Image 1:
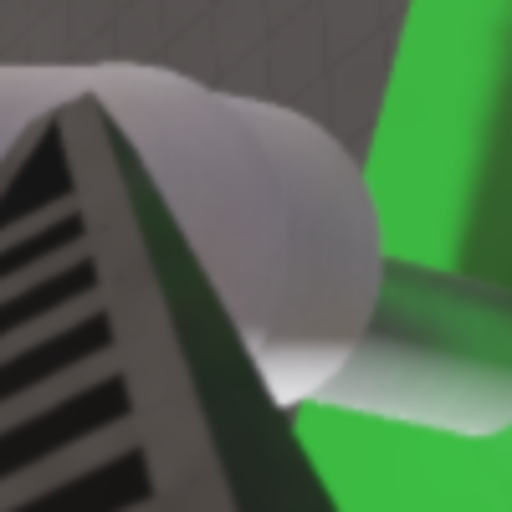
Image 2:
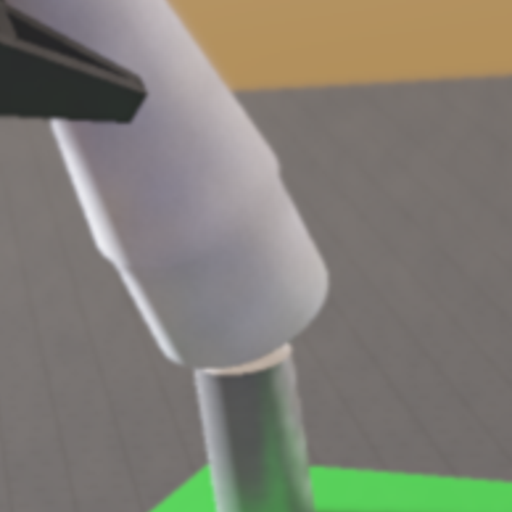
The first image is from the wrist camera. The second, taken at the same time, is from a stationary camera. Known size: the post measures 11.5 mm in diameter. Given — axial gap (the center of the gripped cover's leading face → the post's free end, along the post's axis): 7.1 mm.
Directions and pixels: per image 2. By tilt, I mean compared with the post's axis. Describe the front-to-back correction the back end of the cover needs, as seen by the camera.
Leaning away from the camera
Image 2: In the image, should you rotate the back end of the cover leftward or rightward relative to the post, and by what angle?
Rightward, 15°
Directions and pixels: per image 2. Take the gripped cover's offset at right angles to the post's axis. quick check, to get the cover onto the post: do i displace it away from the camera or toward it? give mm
away from the camera, 3.5 mm
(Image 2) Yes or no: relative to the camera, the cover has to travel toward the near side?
No
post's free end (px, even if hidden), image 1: (279, 307)
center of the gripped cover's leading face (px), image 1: (239, 257)
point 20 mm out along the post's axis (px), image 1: (57, 251)
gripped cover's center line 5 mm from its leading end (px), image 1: (206, 254)
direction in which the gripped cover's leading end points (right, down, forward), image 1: [0.28, 0.02, 0.96]
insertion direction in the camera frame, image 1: [0.60, 0.18, 0.78]
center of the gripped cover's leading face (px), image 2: (243, 308)
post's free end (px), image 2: (242, 355)
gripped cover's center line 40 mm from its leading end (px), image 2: (106, 49)
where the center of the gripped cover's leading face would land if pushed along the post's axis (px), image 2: (252, 364)
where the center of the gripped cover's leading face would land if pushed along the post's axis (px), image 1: (313, 277)
